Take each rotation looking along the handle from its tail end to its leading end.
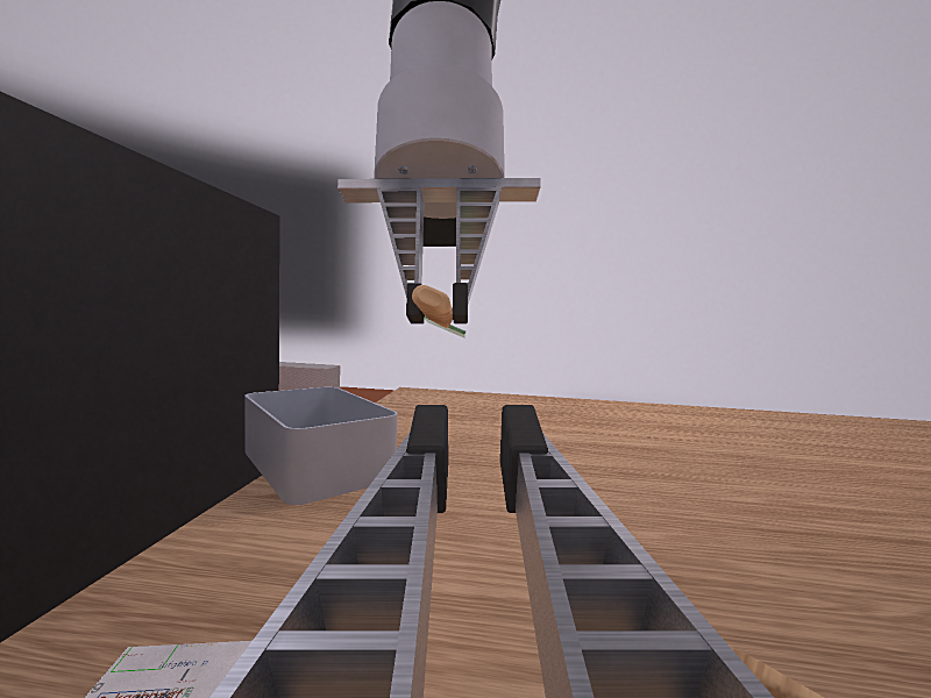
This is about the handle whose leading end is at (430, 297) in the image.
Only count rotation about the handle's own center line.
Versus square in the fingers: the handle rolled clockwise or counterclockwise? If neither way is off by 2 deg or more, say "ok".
counterclockwise
